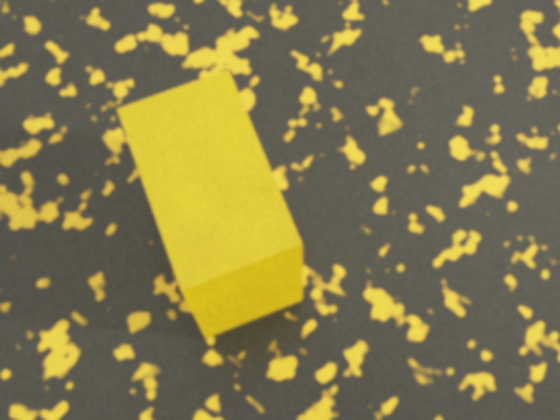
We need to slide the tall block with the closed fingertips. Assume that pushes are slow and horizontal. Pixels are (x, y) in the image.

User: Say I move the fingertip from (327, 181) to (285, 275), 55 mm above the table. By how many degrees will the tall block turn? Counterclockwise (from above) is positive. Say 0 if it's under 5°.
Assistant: -18
